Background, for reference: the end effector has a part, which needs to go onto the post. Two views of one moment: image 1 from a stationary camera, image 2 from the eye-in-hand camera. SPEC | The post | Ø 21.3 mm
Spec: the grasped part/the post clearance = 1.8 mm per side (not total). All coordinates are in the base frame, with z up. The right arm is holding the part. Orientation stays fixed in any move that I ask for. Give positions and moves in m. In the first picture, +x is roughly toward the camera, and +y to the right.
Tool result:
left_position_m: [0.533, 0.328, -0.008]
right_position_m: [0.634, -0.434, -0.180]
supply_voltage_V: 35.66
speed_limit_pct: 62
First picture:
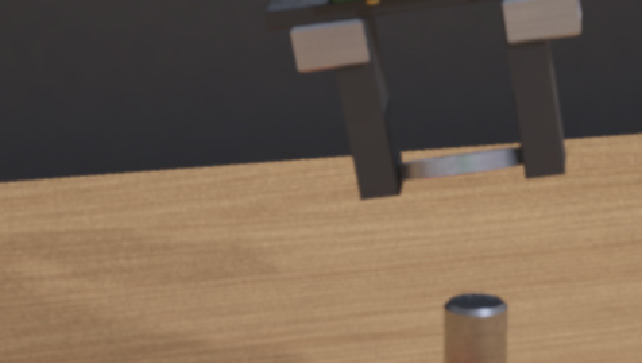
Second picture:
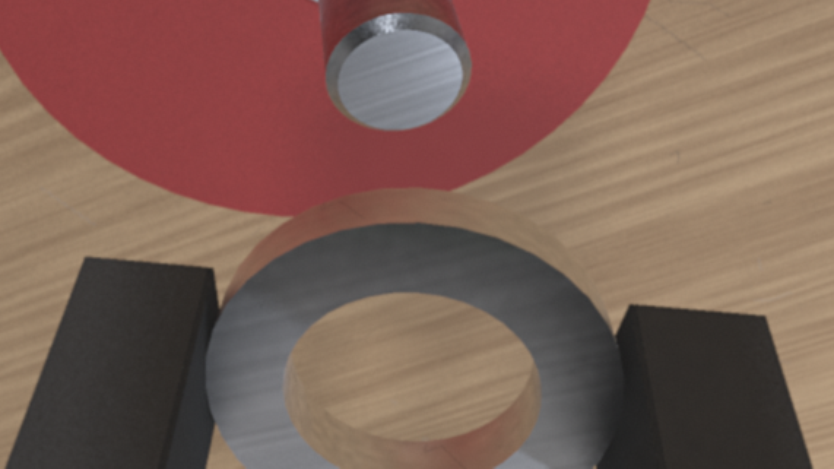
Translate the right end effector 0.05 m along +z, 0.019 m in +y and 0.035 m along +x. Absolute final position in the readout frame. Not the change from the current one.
[0.669, -0.415, -0.130]
